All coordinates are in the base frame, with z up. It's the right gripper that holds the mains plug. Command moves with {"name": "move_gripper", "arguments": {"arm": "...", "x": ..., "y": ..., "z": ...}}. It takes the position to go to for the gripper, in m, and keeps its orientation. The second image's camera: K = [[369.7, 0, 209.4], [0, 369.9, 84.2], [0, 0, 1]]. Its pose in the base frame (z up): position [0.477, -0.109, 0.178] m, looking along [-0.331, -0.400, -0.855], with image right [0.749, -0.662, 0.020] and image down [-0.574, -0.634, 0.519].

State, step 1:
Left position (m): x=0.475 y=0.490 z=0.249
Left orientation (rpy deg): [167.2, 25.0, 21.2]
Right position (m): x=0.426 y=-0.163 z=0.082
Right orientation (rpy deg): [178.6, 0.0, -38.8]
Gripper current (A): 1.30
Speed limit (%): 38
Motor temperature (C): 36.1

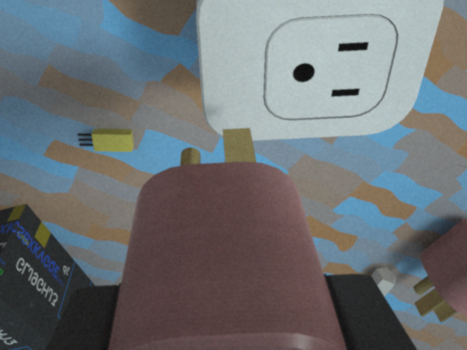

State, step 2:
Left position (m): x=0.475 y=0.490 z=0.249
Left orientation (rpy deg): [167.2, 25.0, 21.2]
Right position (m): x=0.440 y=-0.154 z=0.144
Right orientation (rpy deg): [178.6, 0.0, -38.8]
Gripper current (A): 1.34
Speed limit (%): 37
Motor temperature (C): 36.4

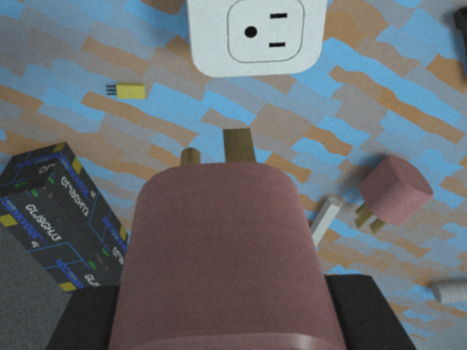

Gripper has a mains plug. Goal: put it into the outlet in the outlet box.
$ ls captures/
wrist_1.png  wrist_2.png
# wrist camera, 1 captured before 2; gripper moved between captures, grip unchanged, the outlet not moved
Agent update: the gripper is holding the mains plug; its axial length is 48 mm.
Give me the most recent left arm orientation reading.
[167.2, 25.0, 21.2]
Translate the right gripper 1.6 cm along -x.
{"name": "move_gripper", "arguments": {"arm": "right", "x": 0.424, "y": -0.154, "z": 0.144}}
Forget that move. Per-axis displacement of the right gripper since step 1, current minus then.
x=0.014 y=0.009 z=0.062
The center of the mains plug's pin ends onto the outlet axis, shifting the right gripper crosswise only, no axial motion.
{"name": "move_gripper", "arguments": {"arm": "right", "x": 0.457, "y": -0.169, "z": 0.144}}
